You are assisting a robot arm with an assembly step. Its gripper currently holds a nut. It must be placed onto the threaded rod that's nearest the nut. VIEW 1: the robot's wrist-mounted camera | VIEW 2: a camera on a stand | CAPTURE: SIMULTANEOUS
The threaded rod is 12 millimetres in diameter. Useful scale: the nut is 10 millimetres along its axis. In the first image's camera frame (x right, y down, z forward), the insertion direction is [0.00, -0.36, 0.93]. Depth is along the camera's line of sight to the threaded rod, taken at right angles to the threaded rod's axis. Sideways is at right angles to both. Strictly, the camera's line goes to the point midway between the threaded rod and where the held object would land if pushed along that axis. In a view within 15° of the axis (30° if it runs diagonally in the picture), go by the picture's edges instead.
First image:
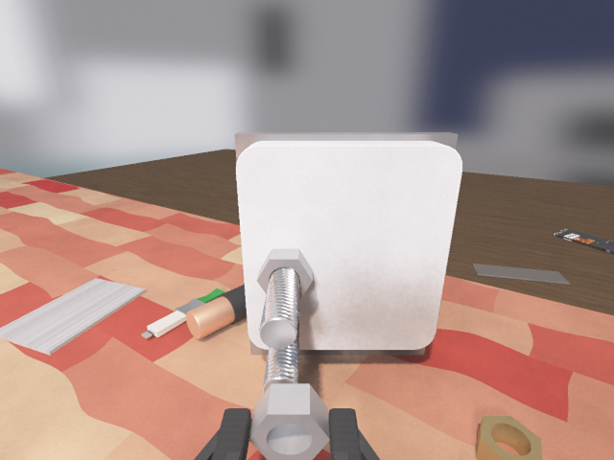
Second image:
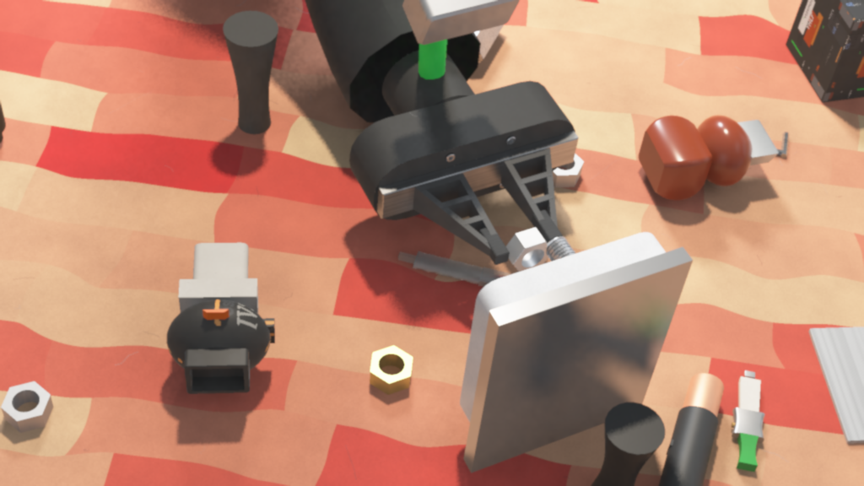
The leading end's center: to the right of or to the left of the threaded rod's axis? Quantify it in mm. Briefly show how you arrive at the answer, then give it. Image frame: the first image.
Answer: Leading end at [290, 407], threaded rod at [280, 391]
Gap along the axis ≈ 9.6 mm
Pushed straight on, it lands at [292, 382]
Its miss has a component of 11.4 px right
Scale that way ≈ 3.06 px/mm
Offset = 11.4 / 3.06 = 3.7 mm
Answer: Right, 3.7 mm

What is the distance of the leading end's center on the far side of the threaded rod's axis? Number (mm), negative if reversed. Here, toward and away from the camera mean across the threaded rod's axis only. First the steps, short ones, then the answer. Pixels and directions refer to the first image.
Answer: The first image: leading end at [290, 407], threaded rod at [280, 391]
The second image: leading end at [533, 258], threaded rod at [548, 275]
Let g be the gap along the axis, d the offset away from the first image's camera, and s the offset to the right in the first image
s ≈ 3.7 mm
In the first image it looks 3.9 mm out along the axis: 0.73 g + 0.69 d - 0.01 s = 3.9
In the second image it looks 11.0 mm out along the axis: 0.86 g - 0.47 d + 0.2 s = 11.0
Solving: g = 9.5 mm, d = -4.4 mm
Answer: -4.4

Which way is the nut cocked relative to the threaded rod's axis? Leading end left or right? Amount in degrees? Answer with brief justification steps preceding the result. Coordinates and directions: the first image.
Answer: Leading end at [290, 407]
10 mm back along its center line: [289, 438]
If it were straight, that would be at [289, 438]
The difference has a component of 0.0 px right
At about 3.68 px/mm, that's 0.0 / 3.68 = 0.0 mm
Its tail end leans asin(0.0 / 10) = 0° that way
Answer: 0°
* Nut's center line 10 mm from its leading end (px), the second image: [523, 244]
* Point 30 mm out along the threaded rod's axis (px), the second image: [520, 231]
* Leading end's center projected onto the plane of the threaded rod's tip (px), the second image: [542, 272]

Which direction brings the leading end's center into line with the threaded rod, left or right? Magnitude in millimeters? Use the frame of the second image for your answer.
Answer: Right, 1.8 mm

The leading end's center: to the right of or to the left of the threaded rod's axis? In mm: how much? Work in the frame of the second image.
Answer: Left, 1.8 mm
